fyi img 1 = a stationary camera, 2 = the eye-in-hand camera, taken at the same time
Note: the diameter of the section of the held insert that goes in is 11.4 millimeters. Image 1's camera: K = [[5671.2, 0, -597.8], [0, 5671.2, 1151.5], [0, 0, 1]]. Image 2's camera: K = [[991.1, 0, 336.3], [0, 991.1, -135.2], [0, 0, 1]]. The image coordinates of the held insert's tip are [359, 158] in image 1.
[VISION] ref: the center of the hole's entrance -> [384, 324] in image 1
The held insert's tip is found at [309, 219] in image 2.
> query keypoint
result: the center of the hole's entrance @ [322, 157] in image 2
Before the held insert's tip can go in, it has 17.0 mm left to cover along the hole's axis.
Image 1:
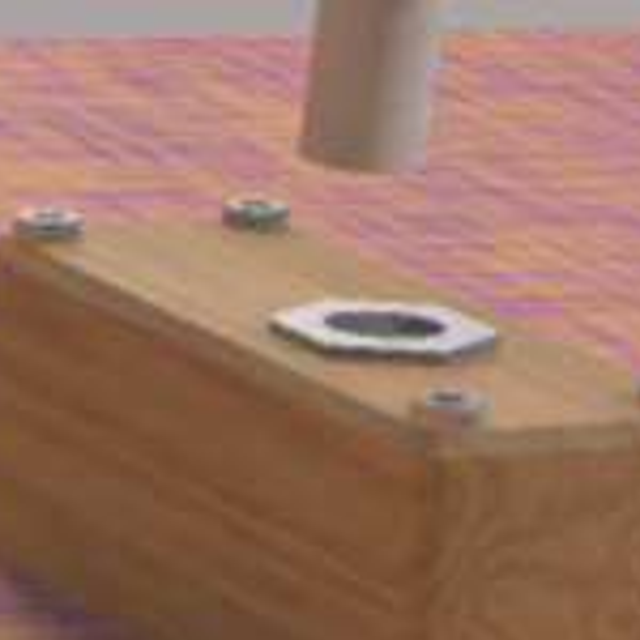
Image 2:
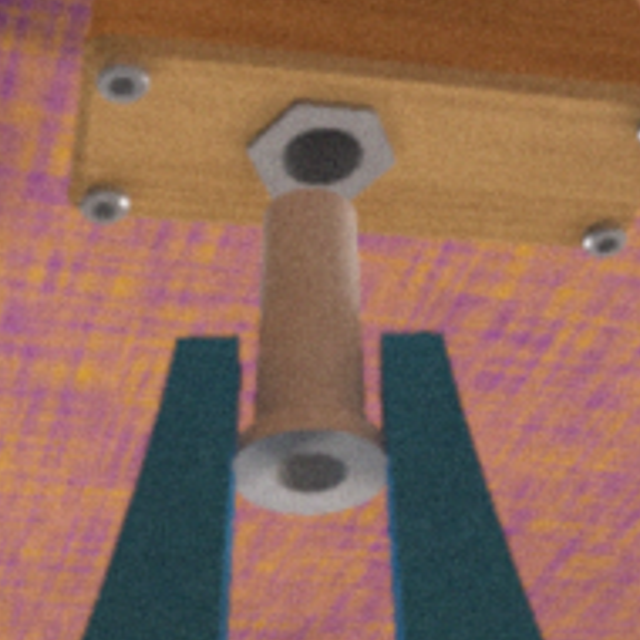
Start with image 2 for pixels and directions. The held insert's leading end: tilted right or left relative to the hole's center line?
right
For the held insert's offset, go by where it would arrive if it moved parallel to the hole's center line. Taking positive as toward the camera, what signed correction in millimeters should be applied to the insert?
-8 mm
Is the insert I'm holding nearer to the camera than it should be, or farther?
It's nearer than it should be.
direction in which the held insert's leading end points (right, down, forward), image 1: [-0.07, 0.91, 0.42]
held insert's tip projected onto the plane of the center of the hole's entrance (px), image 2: [300, 118]
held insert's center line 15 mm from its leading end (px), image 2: [310, 333]
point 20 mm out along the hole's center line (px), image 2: [335, 280]
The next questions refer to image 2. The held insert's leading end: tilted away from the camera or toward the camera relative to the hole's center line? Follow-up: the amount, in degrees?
0 degrees
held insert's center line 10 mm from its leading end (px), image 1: [374, 50]
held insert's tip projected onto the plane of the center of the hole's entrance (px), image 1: [342, 339]
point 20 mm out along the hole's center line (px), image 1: [404, 112]
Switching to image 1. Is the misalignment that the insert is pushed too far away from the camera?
No
